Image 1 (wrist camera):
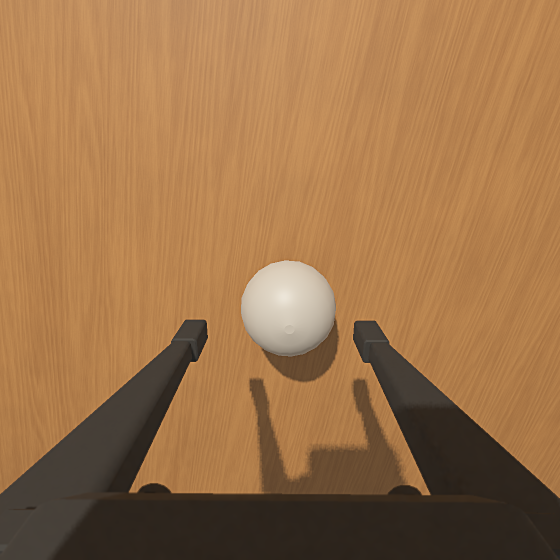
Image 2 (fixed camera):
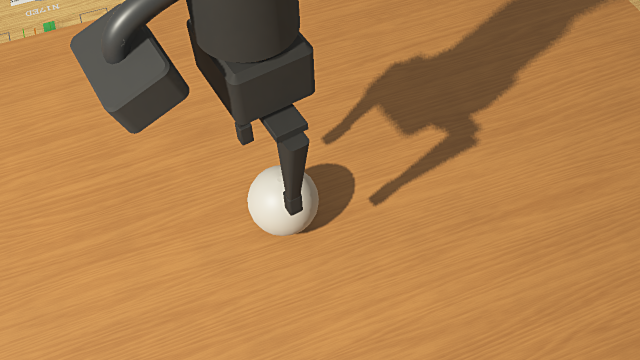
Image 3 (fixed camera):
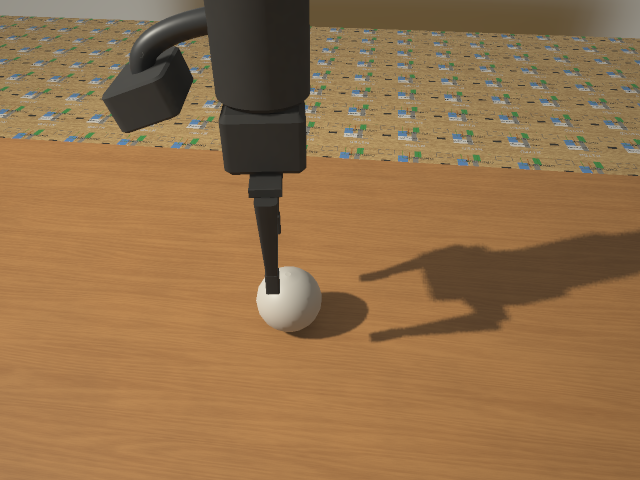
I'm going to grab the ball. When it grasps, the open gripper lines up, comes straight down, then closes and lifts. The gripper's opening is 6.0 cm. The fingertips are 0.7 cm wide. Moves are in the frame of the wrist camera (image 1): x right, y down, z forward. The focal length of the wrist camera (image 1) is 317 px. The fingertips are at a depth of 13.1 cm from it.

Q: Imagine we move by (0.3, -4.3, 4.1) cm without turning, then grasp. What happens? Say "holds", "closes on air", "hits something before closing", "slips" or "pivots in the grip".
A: closes on air

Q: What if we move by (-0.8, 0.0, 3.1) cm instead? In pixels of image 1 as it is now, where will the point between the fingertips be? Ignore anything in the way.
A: (264, 320)

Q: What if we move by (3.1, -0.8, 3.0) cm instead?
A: (341, 304)

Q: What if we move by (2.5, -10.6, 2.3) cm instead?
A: (331, 104)

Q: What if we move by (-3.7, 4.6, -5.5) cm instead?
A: (126, 558)

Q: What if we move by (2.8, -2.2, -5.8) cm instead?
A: (402, 274)

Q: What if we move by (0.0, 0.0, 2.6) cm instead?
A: (281, 321)

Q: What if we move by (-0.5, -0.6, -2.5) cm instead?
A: (265, 324)

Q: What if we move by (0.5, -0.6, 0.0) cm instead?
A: (291, 316)
